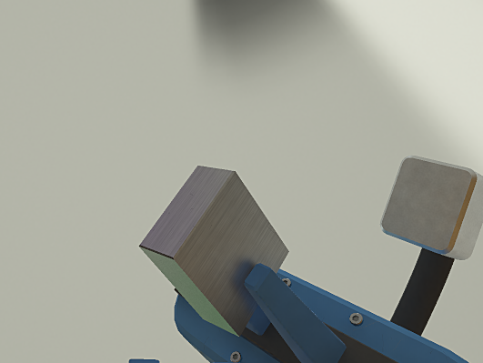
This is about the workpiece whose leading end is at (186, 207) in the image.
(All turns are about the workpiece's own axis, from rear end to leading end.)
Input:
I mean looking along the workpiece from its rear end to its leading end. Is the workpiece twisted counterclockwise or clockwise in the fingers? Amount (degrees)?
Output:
clockwise, 6°

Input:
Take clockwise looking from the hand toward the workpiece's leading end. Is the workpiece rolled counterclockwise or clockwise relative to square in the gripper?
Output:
clockwise

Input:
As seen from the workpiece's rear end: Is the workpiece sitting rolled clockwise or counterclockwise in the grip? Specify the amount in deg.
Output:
clockwise, 6°
